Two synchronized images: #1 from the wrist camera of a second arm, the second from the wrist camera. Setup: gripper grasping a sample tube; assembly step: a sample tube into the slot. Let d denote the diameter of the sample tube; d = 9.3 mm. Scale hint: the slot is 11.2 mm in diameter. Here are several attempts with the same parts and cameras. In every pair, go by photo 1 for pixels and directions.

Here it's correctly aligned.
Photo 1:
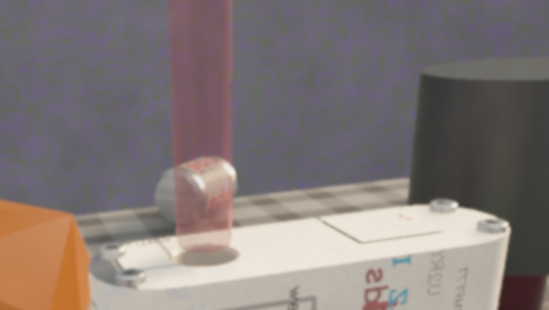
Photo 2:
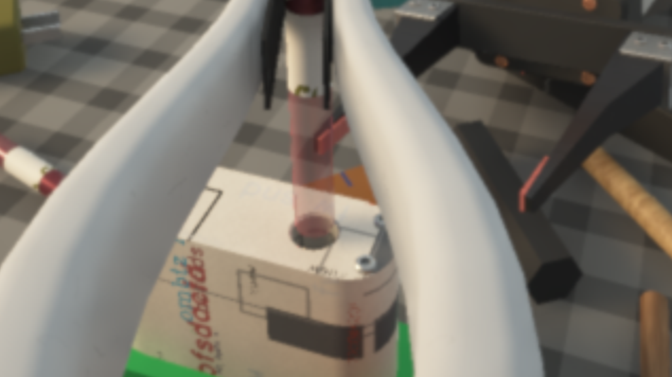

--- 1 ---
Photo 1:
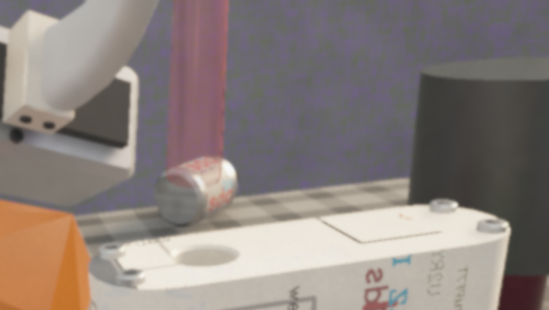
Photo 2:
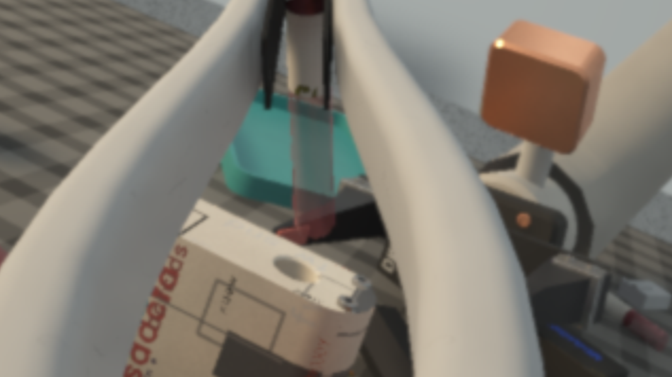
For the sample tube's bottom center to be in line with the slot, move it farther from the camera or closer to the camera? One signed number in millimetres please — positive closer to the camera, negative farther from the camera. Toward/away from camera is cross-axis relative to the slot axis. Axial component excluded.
+2
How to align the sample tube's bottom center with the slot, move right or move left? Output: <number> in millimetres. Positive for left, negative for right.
-2
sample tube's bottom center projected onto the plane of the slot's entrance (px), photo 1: (195, 251)

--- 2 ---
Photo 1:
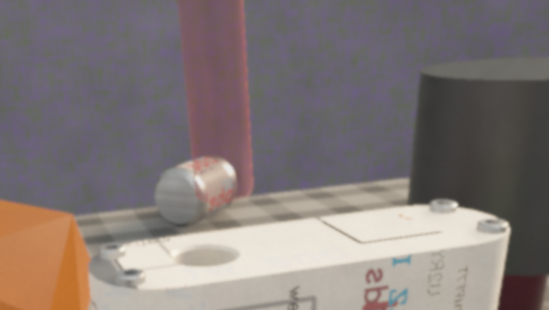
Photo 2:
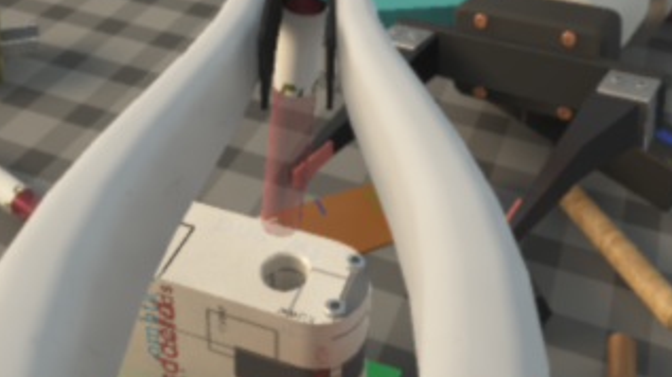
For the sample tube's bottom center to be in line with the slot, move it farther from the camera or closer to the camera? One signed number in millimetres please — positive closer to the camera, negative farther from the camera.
-2
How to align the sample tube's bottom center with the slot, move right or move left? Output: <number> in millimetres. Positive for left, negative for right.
+3
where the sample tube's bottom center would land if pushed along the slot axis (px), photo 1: (224, 258)
